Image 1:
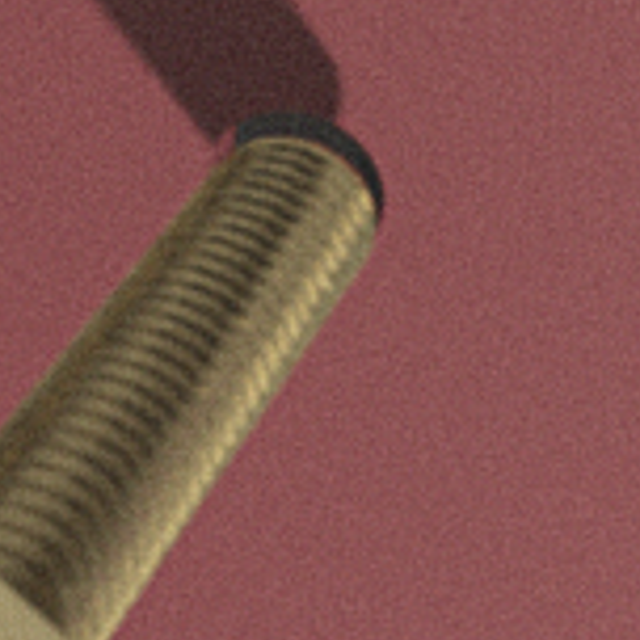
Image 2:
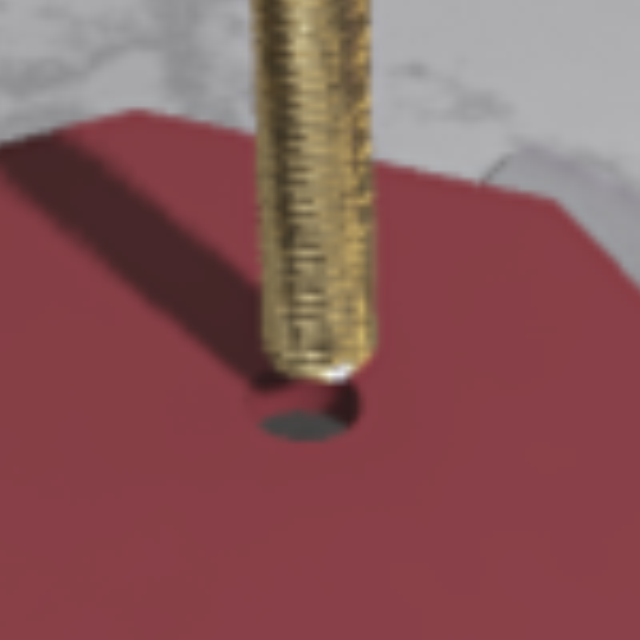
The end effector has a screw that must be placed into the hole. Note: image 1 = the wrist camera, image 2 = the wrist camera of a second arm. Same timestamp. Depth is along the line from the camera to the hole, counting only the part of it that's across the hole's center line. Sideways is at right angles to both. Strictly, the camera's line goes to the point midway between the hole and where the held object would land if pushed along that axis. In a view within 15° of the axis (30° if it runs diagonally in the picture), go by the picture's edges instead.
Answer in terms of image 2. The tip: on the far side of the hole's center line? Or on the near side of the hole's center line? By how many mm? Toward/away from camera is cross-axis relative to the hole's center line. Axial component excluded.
far side, 1.7 mm
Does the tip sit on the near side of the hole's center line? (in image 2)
no
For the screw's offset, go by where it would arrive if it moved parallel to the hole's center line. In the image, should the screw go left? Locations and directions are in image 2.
Yes
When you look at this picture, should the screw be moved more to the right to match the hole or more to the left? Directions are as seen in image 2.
left
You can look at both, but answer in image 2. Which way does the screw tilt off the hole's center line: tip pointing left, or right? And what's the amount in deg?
right, 4°
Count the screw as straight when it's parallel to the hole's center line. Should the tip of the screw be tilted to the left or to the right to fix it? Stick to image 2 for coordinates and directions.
The tip should be tilted to the left.
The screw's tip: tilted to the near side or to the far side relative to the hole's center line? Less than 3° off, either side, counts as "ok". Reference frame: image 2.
ok
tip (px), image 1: [294, 209]
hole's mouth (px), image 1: [295, 190]
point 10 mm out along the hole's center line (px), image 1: [246, 271]
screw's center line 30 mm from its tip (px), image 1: [81, 493]
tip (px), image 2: [320, 345]
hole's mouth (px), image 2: [303, 401]
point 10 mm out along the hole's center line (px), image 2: [308, 313]
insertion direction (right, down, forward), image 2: [-0.03, 0.84, 0.54]
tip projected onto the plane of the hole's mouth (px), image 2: [317, 389]
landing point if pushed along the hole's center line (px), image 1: [318, 169]
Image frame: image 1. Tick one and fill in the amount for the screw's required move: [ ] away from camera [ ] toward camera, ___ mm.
Away from camera, 2.0 mm
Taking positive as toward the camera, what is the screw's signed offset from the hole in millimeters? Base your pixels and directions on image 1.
+2.0 mm
